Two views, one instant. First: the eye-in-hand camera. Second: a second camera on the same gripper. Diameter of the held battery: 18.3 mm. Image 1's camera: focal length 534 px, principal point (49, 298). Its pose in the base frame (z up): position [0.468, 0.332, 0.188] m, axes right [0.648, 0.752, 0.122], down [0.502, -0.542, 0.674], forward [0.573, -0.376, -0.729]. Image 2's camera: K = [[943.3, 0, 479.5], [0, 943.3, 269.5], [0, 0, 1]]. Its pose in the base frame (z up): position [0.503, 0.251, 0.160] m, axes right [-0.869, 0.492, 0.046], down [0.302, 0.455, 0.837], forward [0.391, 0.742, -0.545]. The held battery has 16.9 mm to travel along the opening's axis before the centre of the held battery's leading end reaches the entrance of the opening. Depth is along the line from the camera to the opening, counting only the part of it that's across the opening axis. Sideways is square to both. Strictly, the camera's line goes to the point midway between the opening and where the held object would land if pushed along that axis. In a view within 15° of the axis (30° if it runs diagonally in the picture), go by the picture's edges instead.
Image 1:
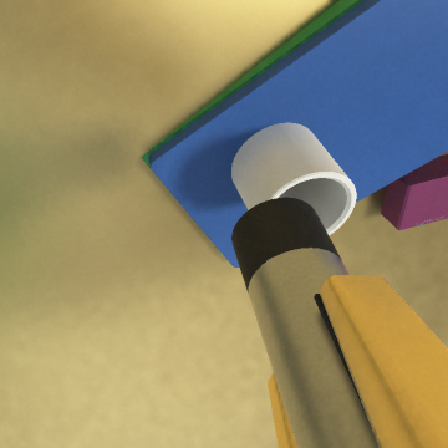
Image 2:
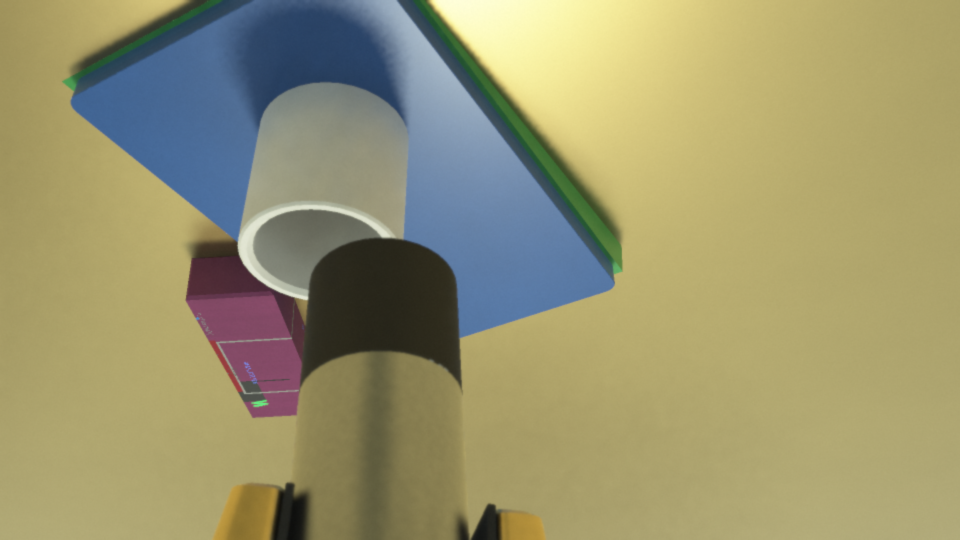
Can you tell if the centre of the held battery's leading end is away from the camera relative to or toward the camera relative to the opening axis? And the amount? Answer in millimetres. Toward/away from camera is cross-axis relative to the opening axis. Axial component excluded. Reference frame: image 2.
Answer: Toward, 17 mm
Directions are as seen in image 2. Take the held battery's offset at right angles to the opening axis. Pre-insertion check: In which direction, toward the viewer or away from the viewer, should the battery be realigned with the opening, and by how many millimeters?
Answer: Away from the viewer, 17 mm
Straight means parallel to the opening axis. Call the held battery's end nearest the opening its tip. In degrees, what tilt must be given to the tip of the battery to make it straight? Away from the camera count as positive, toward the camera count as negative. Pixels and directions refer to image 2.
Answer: -6°
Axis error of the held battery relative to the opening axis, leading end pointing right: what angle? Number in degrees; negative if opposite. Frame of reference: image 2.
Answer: -2
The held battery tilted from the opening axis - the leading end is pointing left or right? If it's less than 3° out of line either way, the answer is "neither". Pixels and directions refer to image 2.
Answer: neither
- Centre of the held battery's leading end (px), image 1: (273, 231)
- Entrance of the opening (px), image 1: (307, 213)
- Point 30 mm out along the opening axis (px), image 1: (361, 296)
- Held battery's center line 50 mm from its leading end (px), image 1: (356, 426)
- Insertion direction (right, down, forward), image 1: [-0.06, -0.72, 0.70]
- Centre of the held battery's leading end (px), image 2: (383, 286)
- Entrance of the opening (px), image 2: (320, 256)
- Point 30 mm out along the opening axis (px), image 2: (298, 439)
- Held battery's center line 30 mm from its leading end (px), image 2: (379, 503)
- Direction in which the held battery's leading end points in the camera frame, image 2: [-0.05, -0.73, 0.68]
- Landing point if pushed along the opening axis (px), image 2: (390, 185)
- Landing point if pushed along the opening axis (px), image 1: (249, 187)
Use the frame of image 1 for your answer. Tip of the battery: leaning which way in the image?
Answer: Right
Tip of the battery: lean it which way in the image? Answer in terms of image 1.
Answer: Left
